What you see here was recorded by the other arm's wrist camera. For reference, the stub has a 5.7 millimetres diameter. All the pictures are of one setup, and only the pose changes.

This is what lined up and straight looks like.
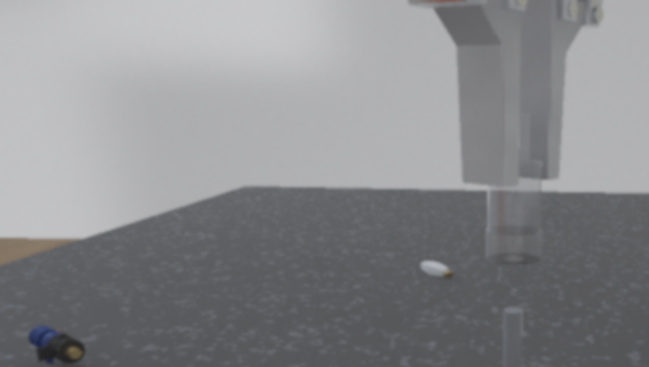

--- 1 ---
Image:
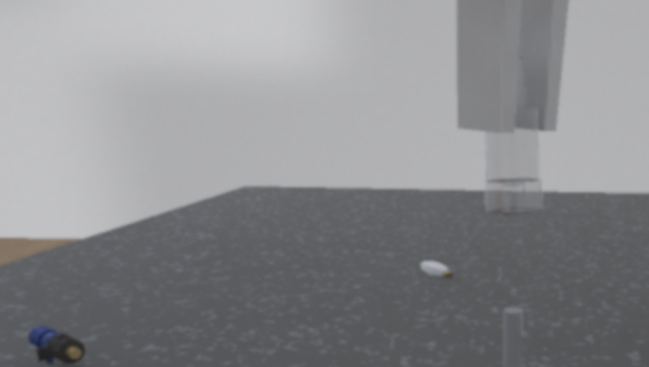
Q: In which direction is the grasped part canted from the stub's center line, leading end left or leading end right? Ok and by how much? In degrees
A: 3° right

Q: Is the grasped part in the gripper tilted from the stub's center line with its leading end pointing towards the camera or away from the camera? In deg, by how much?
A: 2° towards
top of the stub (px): [513, 310]
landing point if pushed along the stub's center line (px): [513, 310]

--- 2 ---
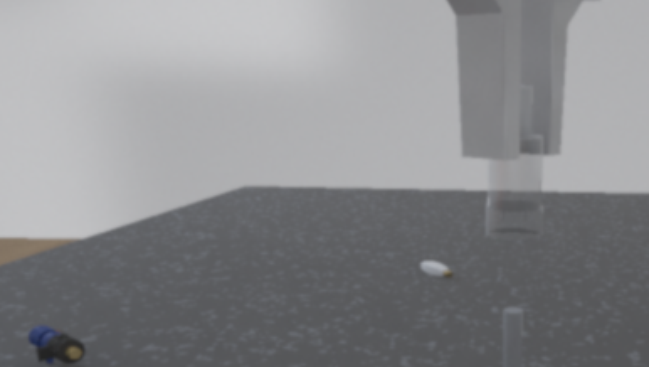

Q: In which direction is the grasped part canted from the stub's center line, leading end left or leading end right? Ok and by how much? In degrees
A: 1° left

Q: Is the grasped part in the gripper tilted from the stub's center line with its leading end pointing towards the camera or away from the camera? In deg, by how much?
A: 4° away
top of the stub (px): [513, 310]
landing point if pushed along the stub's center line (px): [513, 310]

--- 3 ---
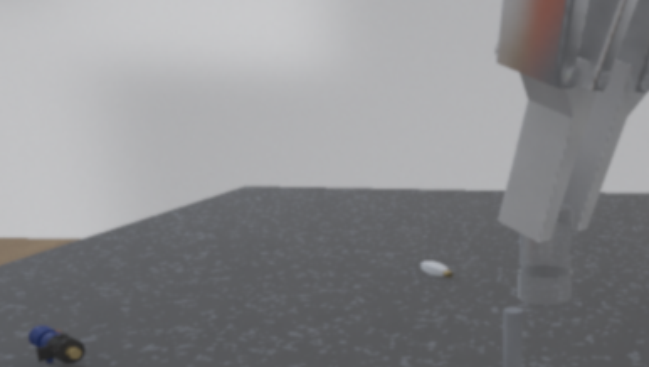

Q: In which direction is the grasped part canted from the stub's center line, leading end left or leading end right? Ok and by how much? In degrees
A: 0°

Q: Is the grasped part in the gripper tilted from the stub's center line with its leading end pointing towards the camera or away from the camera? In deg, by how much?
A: 0°
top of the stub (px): [513, 310]
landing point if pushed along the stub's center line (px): [544, 306]

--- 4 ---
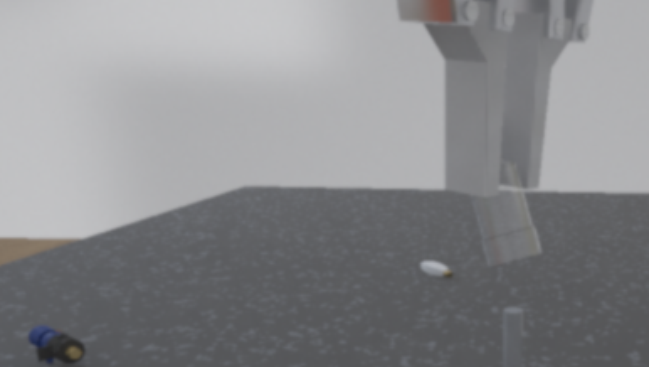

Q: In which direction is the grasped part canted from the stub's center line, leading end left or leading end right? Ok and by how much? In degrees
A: 16° right

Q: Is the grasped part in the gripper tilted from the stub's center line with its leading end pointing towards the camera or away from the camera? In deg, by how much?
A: 14° towards
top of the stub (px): [513, 310]
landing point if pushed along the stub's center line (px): [515, 306]

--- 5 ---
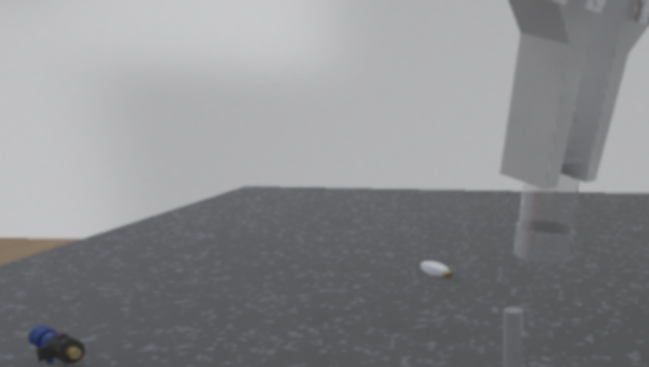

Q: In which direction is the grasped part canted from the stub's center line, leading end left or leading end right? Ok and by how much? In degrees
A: 6° left

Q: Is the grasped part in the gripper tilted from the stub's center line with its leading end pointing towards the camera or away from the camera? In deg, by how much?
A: 4° away
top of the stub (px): [513, 310]
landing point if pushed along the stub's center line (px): [540, 315]

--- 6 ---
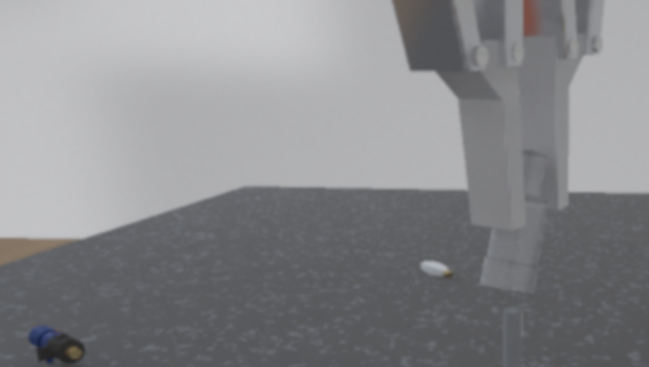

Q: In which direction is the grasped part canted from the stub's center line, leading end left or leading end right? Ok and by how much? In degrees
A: 10° left

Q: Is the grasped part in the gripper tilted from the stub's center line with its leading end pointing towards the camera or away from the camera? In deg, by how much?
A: 16° towards
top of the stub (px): [513, 310]
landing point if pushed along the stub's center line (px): [506, 310]

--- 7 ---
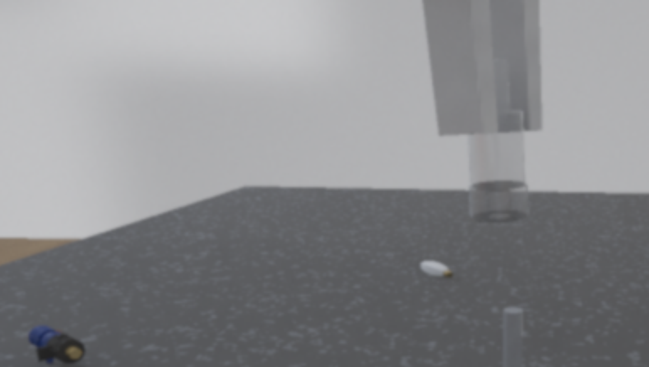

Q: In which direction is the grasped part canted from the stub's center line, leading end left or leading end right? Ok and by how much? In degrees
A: 3° right

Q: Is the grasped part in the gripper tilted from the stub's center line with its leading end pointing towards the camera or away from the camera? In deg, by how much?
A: 3° away
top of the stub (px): [513, 310]
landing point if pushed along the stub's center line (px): [499, 315]
